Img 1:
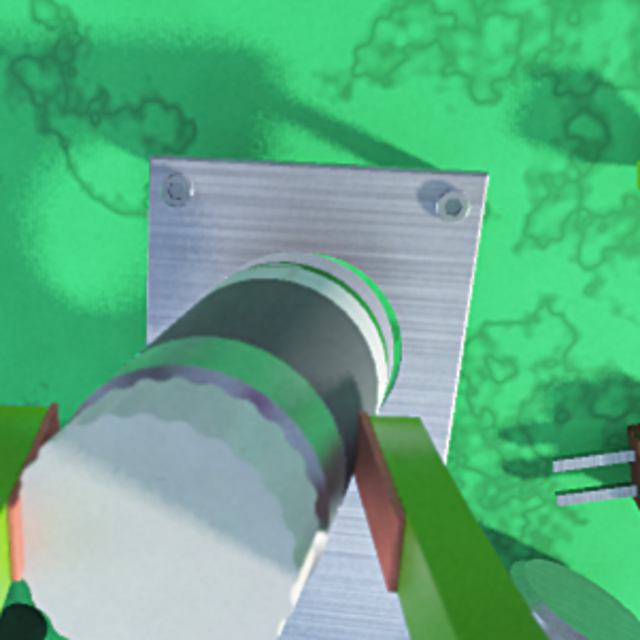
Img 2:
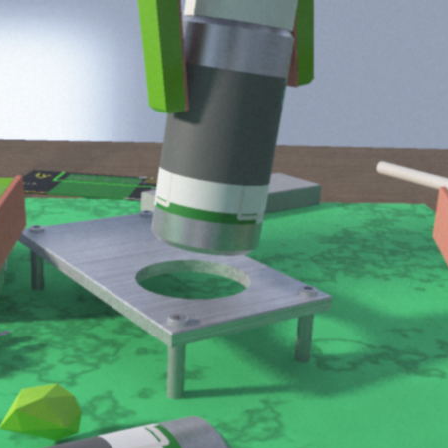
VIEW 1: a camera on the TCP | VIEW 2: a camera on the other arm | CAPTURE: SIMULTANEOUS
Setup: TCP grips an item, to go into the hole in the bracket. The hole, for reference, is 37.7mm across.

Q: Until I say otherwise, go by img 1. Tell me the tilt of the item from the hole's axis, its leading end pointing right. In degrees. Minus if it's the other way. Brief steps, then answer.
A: Leading end at [295, 347]
50 mm back along its center line: [222, 452]
If it were straight, that would be at [271, 457]
The difference has a component of 49.4 px left
At about 7.52 px/mm, that's 49.4 / 7.52 = 6.6 mm
Its back end leans asin(6.6 / 50) = 8° that way, so its leading end points right
=> 8

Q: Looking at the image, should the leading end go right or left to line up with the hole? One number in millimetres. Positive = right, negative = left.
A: 1.1

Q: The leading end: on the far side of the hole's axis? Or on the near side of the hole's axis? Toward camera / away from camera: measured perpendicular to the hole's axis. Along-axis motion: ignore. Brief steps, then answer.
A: Img 1: leading end at [295, 347], hole at [300, 352]
Img 2: leading end at [204, 242], hole at [192, 278]
Let g be the gap along the axis, d the offset away from img 1's camera, and s the offset to the right in img 1
s ≈ -1.1 mm
In img 1 it looks -0.6 mm out along the axis: 0.3 g + 0.95 d + 0.01 s = -0.6
In img 2 it looks 11.6 mm out along the axis: 0.94 g + 0.3 d - 0.16 s = 11.6
Solving: g = 13.7 mm, d = -5.0 mm
=> Near side
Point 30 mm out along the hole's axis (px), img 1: [289, 406]
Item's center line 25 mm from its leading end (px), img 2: [216, 165]
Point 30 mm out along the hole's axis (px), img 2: [196, 189]
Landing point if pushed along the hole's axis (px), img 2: [202, 282]
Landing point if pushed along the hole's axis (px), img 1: [300, 326]

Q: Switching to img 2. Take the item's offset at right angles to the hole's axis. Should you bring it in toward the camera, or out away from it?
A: Out away from it

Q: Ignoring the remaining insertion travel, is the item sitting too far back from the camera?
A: No.

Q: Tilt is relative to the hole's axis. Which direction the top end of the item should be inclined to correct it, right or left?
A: It should be inclined to the left.

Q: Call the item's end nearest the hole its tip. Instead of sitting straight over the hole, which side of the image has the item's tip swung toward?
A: Left
